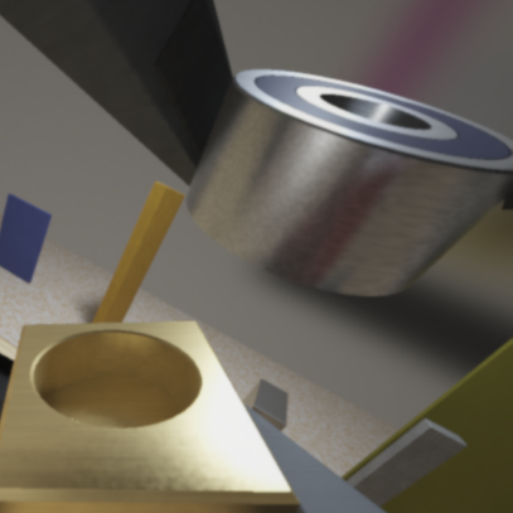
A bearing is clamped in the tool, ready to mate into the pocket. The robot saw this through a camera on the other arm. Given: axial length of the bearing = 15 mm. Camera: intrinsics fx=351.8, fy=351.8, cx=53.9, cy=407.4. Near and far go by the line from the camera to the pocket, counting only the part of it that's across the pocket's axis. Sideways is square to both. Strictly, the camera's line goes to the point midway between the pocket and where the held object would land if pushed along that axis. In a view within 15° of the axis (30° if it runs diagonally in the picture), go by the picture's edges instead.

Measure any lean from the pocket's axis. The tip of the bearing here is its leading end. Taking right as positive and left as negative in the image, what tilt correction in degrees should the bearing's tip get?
14°
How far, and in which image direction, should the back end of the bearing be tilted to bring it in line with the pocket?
14° to the left
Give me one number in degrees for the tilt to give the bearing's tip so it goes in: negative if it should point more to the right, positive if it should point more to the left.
-14°
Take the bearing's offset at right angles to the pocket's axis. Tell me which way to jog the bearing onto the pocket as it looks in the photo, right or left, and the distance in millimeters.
Left, 26 millimeters
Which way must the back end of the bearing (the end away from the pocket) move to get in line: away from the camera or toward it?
Away from the camera
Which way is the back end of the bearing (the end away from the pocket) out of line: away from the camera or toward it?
Toward it
